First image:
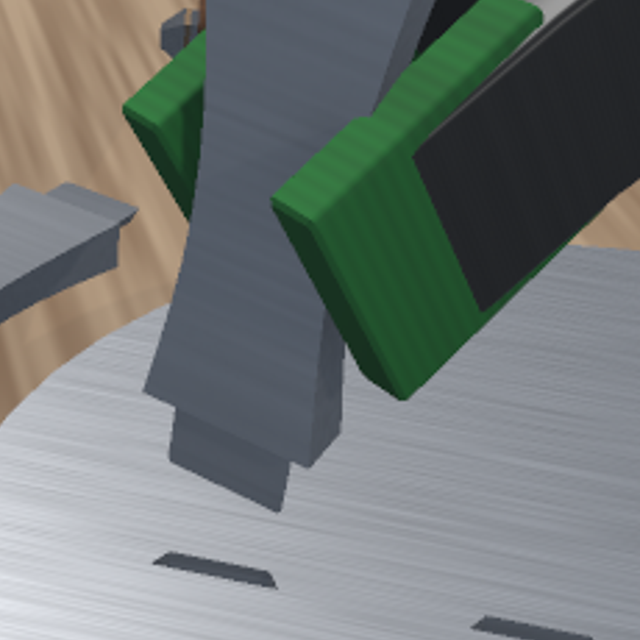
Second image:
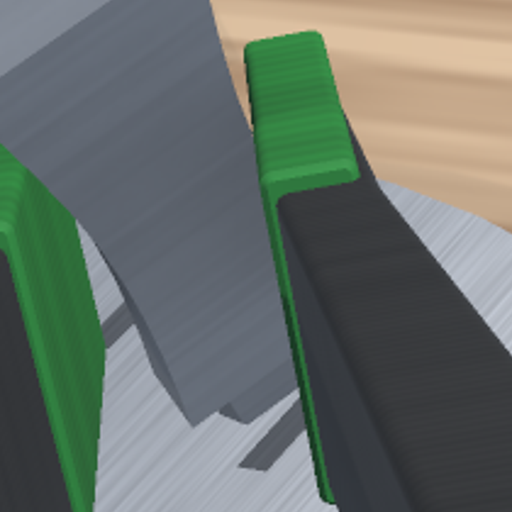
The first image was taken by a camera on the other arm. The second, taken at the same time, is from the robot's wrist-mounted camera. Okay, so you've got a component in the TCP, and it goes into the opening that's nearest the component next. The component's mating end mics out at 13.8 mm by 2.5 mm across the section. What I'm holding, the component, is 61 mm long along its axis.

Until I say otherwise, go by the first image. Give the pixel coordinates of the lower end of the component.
[228, 481]
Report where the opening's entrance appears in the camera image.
[216, 568]
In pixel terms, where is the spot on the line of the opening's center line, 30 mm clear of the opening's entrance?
[237, 332]
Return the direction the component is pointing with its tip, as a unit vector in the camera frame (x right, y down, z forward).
[-0.13, 0.72, 0.68]
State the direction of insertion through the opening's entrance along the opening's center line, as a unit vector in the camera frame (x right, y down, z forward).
[-0.07, 0.79, 0.61]
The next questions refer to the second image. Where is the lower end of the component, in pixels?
[285, 383]
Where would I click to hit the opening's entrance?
[292, 423]
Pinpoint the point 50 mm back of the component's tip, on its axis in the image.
[107, 83]
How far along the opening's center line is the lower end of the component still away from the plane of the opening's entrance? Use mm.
10.8 mm
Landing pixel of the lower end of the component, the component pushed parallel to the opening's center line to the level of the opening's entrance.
[301, 432]
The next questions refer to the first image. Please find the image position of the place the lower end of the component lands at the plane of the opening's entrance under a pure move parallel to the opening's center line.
[221, 561]
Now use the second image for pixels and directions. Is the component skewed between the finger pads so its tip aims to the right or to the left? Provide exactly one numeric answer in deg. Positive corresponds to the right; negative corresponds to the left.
9
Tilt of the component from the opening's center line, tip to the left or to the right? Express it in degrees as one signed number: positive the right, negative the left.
7
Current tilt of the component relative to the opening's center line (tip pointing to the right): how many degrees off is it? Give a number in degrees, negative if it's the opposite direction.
7
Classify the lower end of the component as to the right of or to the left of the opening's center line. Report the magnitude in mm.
Right, 0.6 mm
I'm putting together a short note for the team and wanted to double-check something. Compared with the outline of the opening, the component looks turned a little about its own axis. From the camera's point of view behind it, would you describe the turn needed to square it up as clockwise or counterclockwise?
Counterclockwise
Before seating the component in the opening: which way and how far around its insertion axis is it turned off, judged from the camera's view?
clockwise 15°
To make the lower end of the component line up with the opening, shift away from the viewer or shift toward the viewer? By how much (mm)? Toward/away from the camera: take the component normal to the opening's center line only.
Away, 1.3 mm
